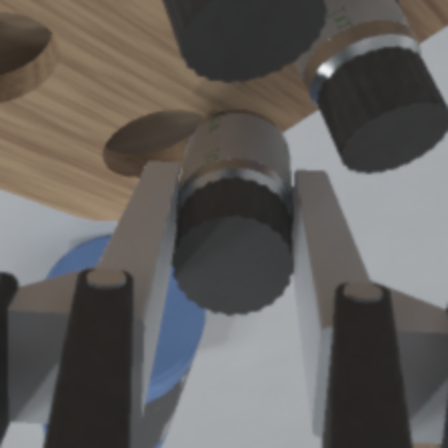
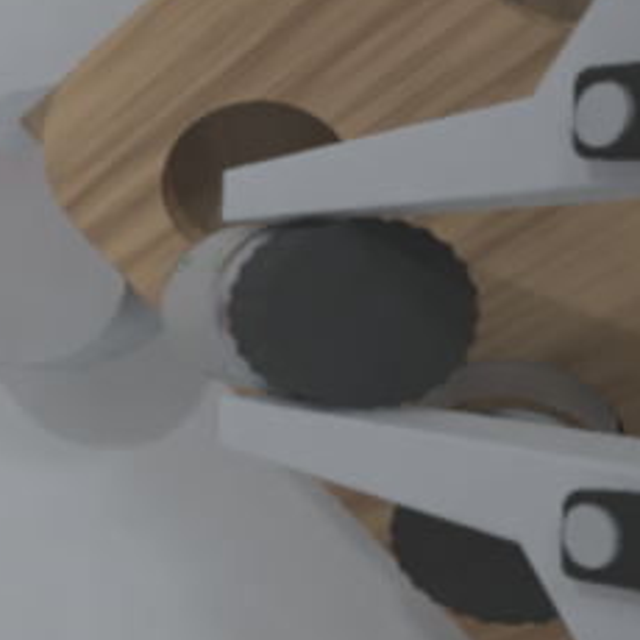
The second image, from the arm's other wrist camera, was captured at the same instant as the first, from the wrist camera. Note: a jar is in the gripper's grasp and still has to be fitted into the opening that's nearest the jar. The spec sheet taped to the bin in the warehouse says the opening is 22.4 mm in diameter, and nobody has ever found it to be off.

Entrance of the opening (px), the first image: (158, 145)
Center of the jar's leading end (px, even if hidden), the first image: (237, 151)
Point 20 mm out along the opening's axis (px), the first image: (184, 231)
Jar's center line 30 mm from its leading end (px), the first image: (234, 236)
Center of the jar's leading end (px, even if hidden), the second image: (241, 305)
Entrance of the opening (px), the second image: (254, 185)
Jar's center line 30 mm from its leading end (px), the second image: (335, 311)
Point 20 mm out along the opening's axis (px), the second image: (221, 232)
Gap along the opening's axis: 5 mm
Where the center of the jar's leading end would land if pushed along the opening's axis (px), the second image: (248, 293)
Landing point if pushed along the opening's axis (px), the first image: (230, 132)

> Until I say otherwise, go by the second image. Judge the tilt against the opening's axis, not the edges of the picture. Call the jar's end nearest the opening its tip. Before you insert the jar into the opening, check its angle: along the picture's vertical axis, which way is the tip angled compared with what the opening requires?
Down

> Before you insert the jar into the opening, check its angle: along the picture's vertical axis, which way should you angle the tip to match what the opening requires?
Up

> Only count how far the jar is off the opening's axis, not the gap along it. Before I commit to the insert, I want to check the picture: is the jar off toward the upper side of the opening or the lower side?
It's off toward the lower side in the picture.

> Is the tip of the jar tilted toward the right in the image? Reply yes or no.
no

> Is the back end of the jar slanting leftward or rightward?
It slants rightward.

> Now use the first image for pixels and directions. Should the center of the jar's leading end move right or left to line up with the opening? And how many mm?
Left, 14 mm

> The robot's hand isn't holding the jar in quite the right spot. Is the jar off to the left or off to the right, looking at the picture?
It's off to the right.
